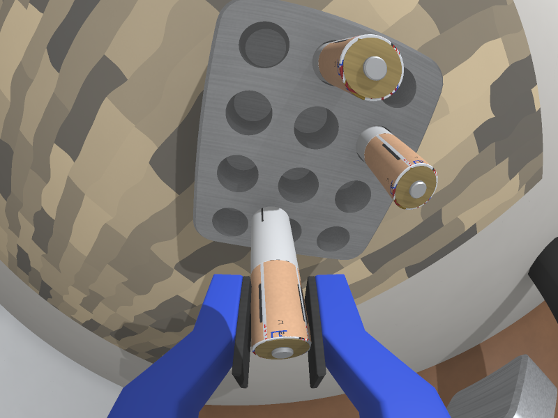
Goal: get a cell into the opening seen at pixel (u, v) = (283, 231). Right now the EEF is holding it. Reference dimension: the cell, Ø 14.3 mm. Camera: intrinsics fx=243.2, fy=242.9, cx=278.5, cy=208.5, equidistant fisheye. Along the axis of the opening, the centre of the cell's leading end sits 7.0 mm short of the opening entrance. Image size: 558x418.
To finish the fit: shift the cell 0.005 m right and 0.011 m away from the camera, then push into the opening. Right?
No. Tilt the cell's back end 3° left, pivoting on its tip. Then make that move, and slide it straight in.
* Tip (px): (270, 221)
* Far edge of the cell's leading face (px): (271, 235)
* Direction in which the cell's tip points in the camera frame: [-0.08, -0.56, 0.82]
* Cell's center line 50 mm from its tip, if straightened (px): (270, 351)
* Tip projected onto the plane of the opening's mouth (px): (270, 210)
